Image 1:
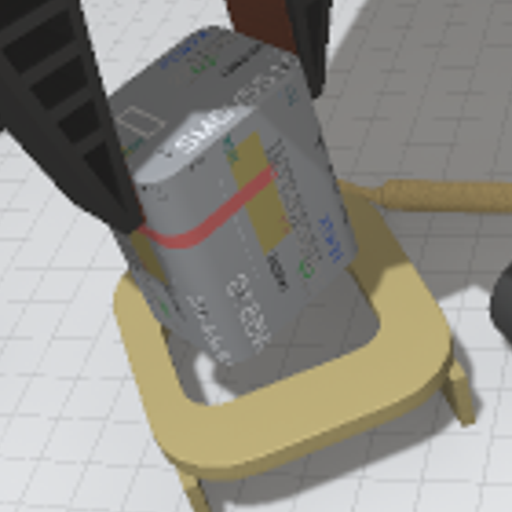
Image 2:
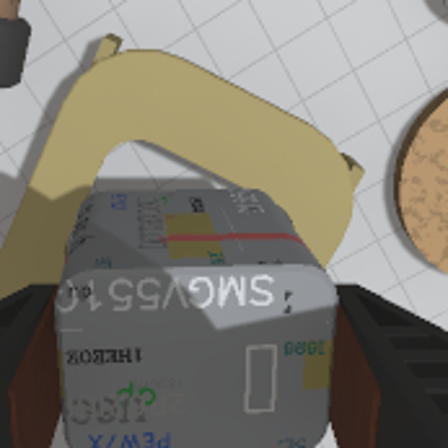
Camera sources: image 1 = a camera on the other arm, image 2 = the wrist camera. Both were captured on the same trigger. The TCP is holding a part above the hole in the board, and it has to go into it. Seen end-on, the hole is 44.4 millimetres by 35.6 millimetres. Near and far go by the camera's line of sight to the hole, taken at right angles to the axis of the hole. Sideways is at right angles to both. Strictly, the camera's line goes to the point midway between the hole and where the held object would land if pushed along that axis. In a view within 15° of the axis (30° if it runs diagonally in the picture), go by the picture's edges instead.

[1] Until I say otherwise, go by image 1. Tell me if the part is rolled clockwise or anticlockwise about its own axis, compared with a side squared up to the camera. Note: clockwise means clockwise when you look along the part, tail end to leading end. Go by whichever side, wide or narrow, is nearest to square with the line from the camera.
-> anticlockwise
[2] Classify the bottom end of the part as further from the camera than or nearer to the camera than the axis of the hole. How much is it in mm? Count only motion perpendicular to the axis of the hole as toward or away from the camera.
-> nearer, 0.6 mm
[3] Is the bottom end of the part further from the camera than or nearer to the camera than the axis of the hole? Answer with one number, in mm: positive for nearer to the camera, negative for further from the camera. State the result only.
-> 0.6
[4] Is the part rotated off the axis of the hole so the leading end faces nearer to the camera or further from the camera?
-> further
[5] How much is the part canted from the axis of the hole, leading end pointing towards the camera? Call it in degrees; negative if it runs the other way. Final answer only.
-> -3.5
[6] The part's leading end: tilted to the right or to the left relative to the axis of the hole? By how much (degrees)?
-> right, 3.3 degrees
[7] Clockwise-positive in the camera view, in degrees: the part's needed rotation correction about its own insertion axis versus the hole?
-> 26.4°
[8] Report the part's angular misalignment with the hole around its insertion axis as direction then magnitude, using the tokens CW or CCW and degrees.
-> CCW 26.4
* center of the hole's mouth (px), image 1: (267, 323)
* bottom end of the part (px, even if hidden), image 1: (255, 281)
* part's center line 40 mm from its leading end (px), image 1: (196, 133)
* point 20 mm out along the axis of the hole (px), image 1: (244, 252)
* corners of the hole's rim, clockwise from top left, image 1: (154, 311), (337, 241), (392, 336), (191, 416)
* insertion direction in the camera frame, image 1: [0.07, 0.75, 0.65]
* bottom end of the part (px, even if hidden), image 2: (177, 263)
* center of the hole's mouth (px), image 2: (178, 247)
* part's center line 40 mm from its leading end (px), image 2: (193, 344)
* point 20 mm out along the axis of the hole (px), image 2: (176, 279)
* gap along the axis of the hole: 12.5 mm
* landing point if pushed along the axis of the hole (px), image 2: (179, 244)
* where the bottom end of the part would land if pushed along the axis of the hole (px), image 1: (269, 325)
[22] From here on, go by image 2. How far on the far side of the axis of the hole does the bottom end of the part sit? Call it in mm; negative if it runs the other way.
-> -0.6
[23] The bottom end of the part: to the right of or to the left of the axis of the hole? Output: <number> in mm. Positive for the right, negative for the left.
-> 0.0
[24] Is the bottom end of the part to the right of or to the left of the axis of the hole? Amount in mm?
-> 0.0 mm
